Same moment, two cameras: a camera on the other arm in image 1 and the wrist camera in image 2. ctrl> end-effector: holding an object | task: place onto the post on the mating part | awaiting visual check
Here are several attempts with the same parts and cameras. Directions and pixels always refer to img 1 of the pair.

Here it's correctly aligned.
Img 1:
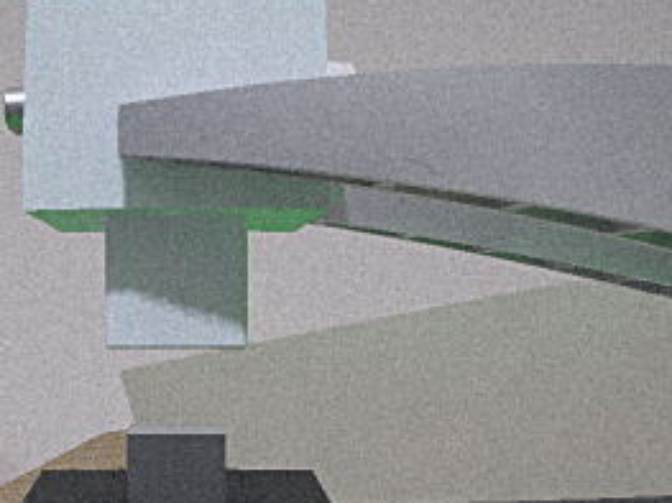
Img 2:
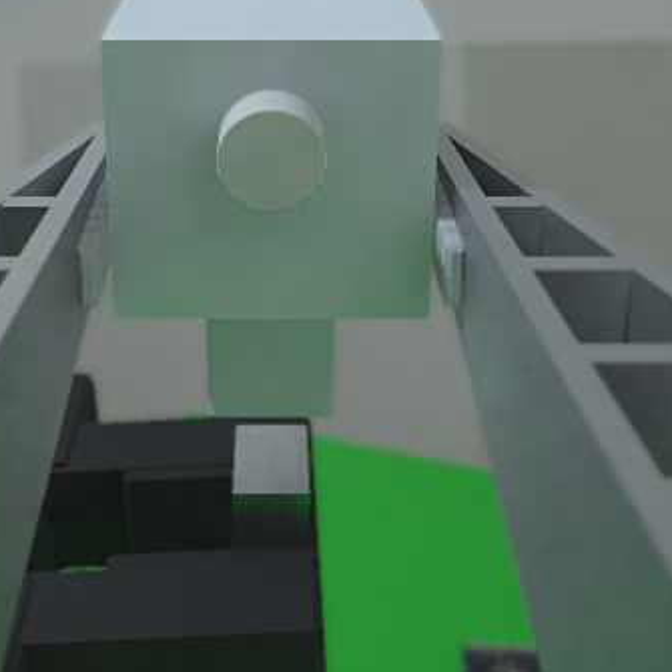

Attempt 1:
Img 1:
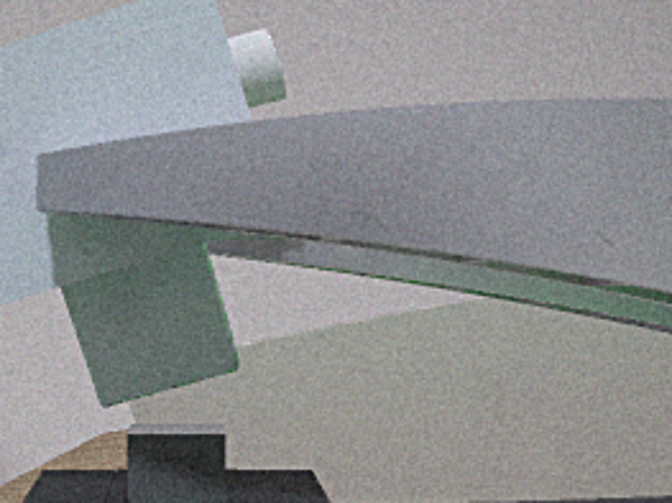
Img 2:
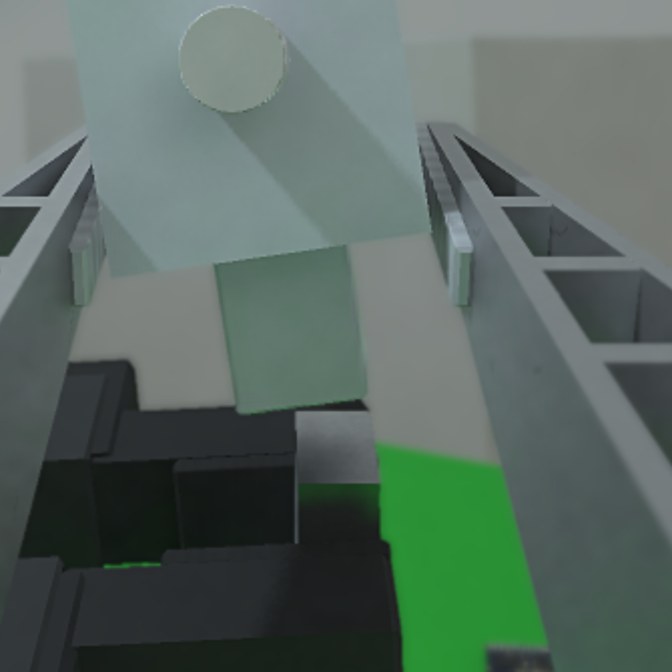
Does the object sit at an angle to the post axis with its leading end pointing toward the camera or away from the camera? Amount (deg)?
away, 9°

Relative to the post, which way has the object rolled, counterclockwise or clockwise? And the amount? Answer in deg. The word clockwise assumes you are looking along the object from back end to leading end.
clockwise, 3°

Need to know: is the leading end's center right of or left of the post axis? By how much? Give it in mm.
left, 1 mm

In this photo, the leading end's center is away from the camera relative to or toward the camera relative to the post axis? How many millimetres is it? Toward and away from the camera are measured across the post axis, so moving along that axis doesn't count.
toward, 3 mm
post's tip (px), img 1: [176, 428]
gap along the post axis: 7 mm

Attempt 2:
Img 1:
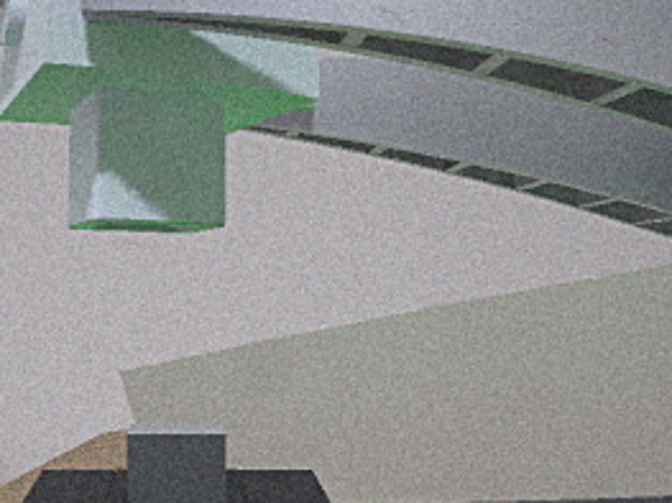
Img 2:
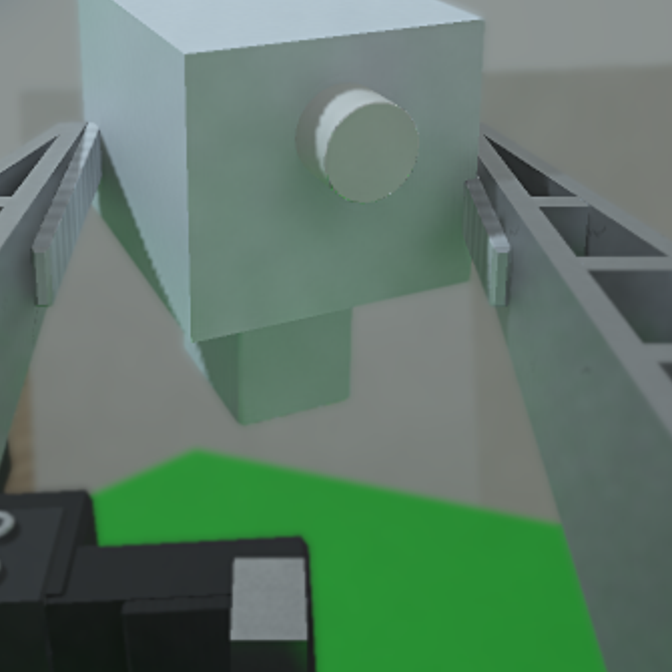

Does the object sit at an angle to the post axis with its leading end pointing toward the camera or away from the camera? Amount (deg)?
0°

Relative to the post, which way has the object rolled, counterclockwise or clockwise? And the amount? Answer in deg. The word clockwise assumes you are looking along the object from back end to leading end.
counterclockwise, 24°

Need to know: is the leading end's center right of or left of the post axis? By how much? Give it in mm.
left, 4 mm

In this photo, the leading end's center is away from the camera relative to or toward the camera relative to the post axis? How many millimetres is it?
0 mm
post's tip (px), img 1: [176, 428]
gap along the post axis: 25 mm

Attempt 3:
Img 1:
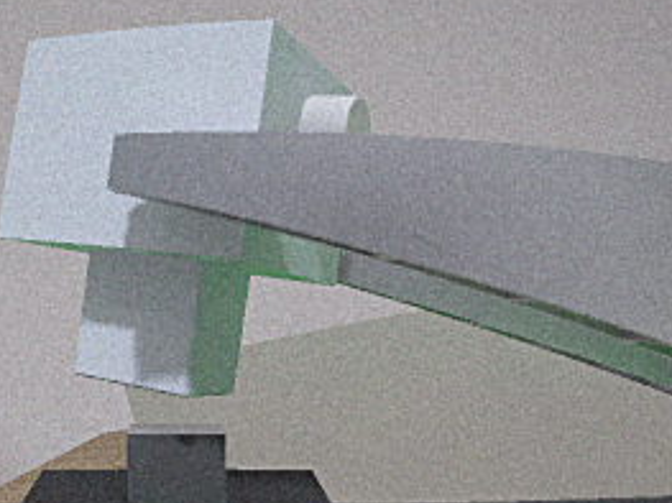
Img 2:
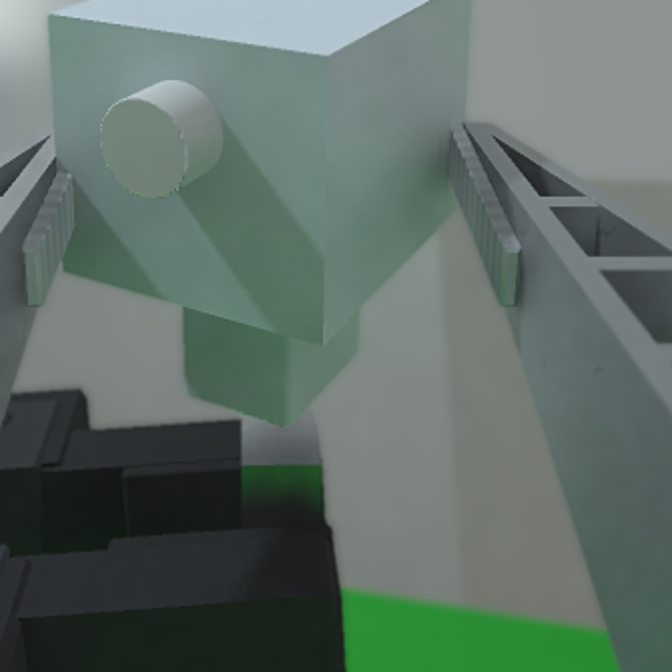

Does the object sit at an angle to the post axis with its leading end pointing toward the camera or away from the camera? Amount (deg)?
0°

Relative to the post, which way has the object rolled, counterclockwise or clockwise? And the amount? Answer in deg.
clockwise, 31°

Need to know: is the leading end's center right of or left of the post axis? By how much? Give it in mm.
left, 3 mm

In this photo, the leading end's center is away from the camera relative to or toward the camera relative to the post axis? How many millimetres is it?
0 mm
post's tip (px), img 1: [176, 428]
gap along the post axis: 6 mm
